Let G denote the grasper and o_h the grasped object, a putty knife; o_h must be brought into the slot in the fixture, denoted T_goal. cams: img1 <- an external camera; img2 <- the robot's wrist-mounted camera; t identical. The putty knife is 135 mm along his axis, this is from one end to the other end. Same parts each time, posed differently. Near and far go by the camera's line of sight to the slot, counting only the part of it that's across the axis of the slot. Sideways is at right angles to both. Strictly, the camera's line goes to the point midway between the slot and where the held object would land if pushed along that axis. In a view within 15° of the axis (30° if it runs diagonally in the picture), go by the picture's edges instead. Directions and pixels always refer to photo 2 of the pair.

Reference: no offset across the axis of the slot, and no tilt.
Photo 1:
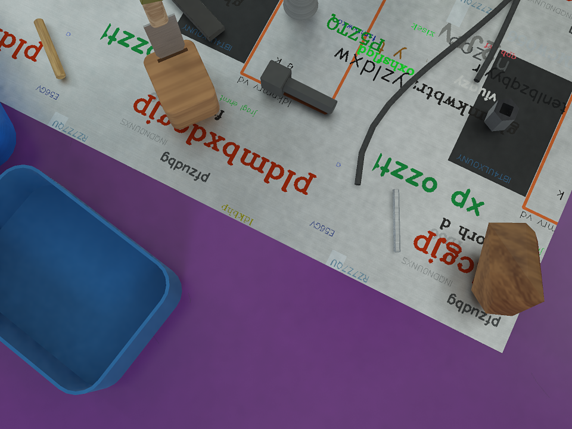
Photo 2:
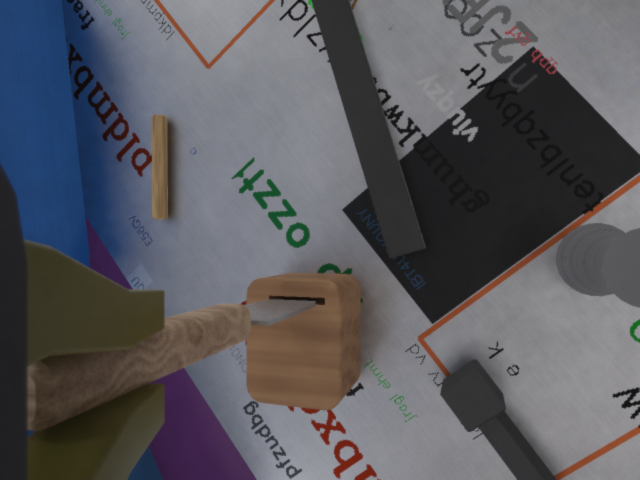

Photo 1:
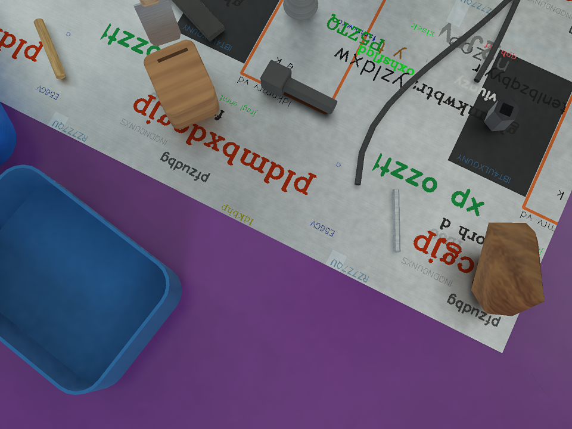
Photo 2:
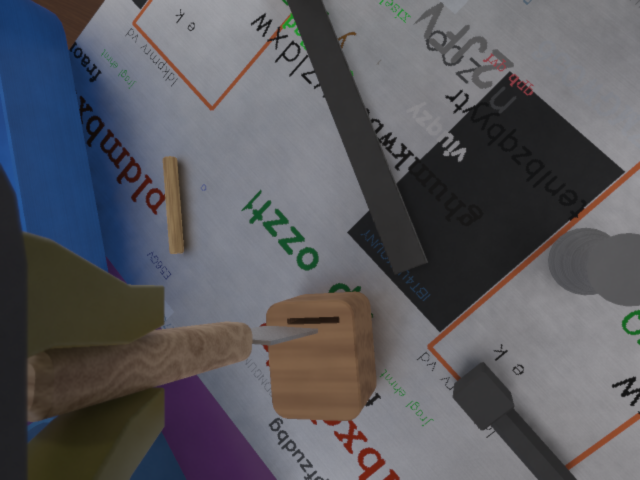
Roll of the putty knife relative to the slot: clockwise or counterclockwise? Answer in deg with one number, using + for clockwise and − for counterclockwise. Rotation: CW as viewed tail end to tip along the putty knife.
5
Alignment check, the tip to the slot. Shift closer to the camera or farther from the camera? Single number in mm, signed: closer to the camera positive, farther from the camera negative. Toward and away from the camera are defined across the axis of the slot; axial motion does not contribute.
0
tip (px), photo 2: (296, 328)
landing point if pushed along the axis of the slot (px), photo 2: (312, 320)
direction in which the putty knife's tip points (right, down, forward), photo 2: [0.32, 0.10, 0.94]

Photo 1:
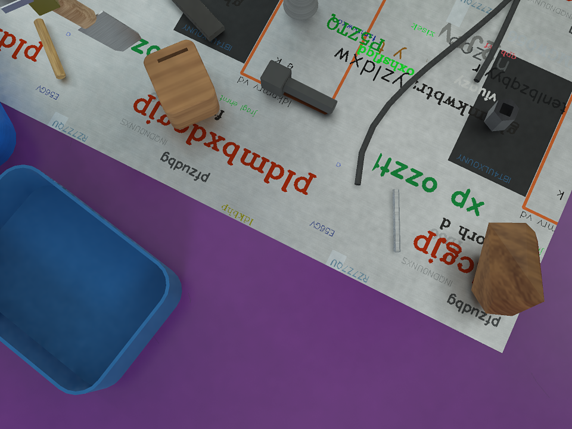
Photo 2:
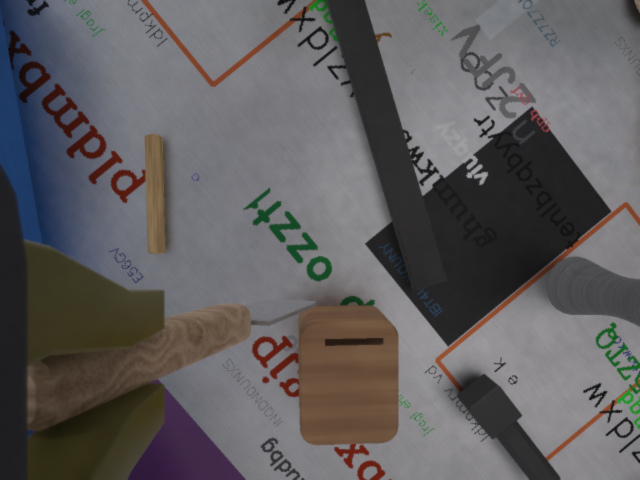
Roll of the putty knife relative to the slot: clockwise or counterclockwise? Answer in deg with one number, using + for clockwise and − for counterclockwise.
0
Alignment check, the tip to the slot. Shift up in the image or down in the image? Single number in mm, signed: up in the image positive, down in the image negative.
-20
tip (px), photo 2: (294, 301)
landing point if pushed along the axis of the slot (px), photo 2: (294, 299)
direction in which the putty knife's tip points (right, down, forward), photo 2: [0.31, 0.00, 0.95]
